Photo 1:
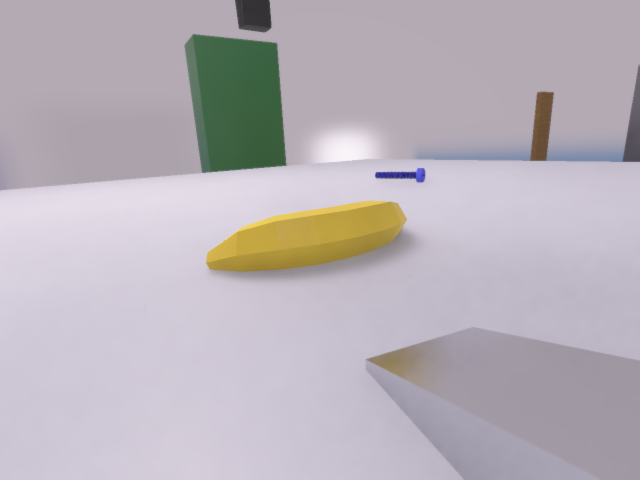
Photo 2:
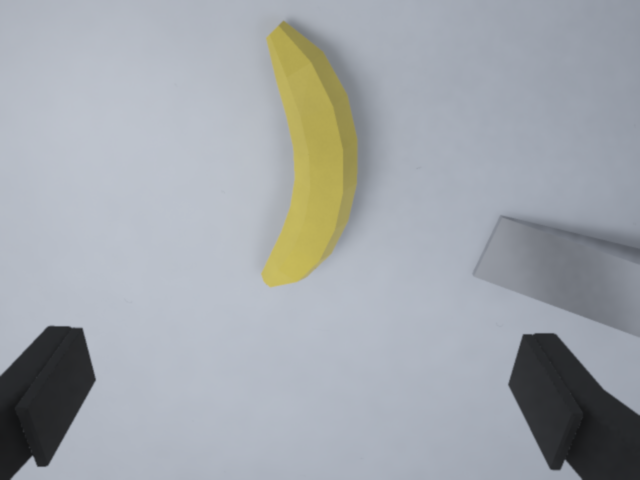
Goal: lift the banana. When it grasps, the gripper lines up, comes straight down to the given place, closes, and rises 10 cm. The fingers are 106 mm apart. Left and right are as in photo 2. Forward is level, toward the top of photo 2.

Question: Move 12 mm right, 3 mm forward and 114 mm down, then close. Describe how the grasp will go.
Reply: It's held firmly, and lifts cleanly.

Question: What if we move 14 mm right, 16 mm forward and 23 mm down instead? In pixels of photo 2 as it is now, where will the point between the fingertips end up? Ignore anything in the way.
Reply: [356, 256]

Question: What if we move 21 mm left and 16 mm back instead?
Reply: [228, 403]

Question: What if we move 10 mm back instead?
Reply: [305, 386]

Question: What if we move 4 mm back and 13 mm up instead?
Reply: [304, 408]

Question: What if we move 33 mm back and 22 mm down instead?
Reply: [307, 388]

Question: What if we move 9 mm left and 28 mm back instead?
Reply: [272, 434]

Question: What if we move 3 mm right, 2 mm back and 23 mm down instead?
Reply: [314, 306]
